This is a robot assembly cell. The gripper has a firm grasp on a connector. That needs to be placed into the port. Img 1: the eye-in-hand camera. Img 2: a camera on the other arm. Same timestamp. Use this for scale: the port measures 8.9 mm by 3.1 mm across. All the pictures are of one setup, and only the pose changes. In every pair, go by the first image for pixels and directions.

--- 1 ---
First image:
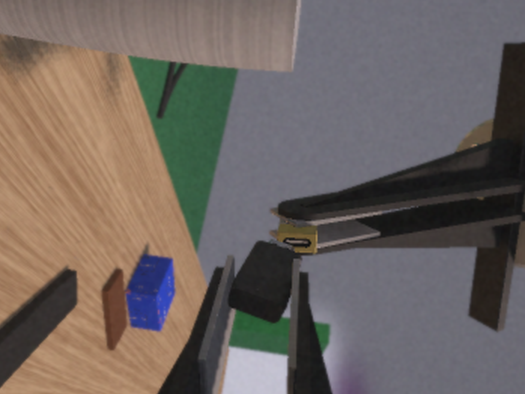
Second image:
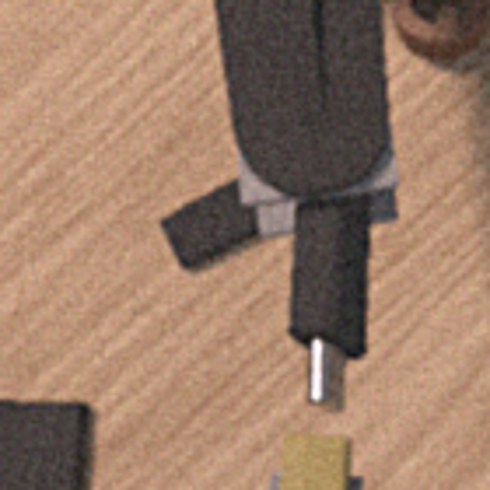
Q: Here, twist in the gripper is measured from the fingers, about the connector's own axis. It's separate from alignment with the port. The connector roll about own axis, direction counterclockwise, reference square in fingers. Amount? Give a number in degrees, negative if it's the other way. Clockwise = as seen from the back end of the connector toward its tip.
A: -13.8

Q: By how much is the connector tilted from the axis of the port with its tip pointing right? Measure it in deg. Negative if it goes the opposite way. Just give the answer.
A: 7.2

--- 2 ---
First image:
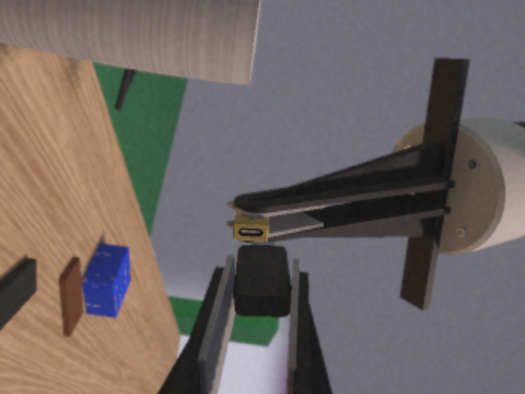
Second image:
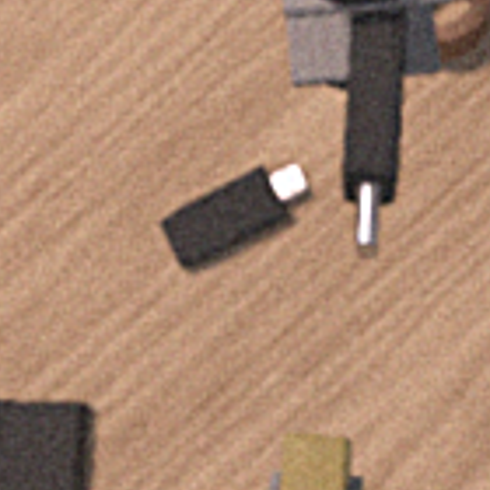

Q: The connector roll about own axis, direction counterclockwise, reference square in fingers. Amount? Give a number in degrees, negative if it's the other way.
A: -0.1

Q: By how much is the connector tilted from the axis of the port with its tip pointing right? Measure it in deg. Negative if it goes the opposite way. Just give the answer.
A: 0.0
